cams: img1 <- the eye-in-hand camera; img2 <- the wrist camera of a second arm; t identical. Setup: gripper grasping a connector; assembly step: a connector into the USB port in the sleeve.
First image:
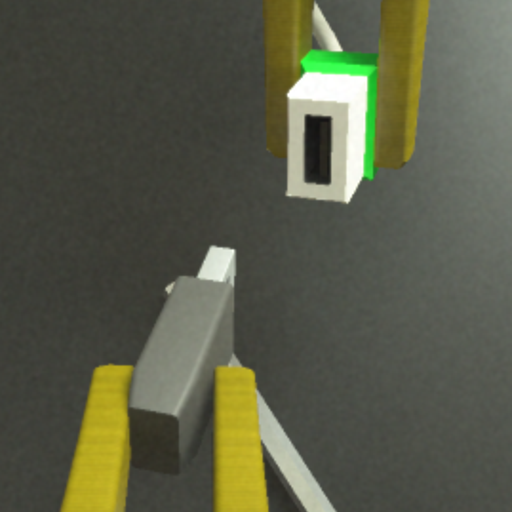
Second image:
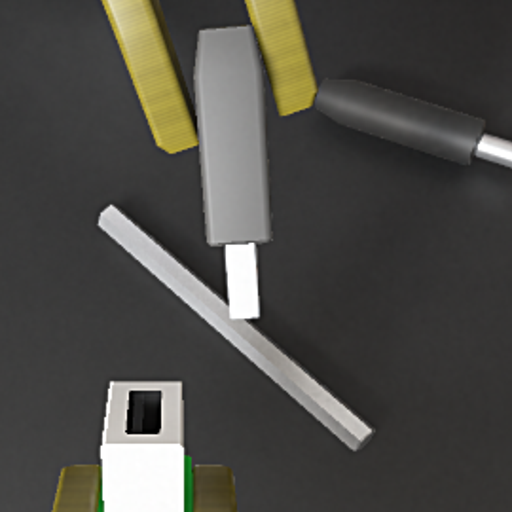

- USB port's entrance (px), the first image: [317, 150]
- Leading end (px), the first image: [222, 274]
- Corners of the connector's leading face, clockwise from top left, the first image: [210, 245], [235, 248], [234, 303], [210, 299]
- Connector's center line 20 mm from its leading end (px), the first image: [193, 345]
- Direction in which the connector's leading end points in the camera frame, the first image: [0.24, -0.57, 0.79]
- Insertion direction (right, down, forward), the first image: [0.33, -0.45, 0.83]
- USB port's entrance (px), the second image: [144, 411]
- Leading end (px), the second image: [245, 307]
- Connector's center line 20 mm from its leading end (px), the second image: [237, 181]
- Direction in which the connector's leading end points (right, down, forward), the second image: [0.09, 0.93, 0.36]
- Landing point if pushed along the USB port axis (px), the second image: [244, 340]
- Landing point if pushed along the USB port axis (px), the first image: [232, 260]
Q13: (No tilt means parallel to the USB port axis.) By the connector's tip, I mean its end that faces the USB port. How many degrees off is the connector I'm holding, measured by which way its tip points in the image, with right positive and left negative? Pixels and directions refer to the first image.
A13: -5°
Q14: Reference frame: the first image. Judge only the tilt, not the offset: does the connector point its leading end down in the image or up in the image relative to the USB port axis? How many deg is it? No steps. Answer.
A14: 7° up
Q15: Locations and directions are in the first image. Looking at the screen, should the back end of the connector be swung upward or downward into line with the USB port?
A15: upward
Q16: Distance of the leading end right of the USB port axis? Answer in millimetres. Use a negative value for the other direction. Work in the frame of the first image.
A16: -15
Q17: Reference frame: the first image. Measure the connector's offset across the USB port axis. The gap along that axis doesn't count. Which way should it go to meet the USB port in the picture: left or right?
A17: Right
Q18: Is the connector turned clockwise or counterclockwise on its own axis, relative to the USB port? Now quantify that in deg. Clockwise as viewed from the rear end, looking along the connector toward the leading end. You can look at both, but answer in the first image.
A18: 4° clockwise
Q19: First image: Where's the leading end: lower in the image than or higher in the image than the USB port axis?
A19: Lower
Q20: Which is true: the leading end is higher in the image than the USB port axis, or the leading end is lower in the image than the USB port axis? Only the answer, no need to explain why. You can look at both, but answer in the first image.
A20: Lower
